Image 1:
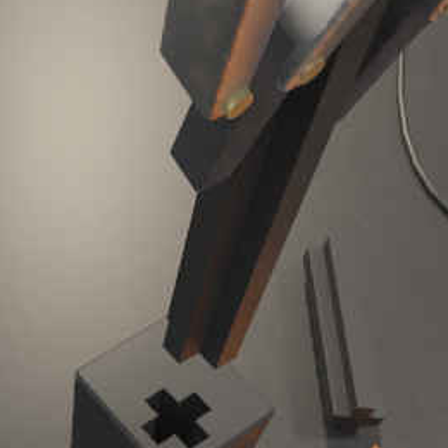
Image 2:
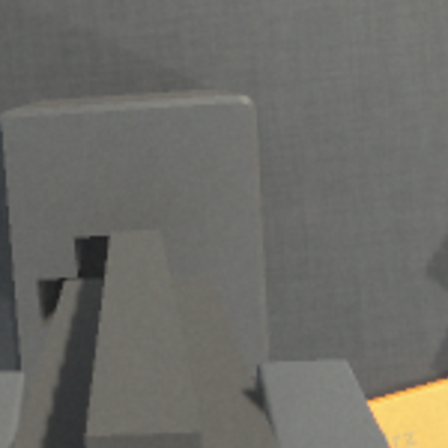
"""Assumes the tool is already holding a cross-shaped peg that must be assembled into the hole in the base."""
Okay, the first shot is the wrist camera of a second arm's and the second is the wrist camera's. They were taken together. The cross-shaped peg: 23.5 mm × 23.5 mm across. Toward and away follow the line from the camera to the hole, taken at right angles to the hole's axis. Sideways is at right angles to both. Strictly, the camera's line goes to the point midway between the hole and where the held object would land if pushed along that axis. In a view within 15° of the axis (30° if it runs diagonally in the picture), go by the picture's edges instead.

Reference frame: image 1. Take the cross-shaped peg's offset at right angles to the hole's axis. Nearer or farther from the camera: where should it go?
nearer
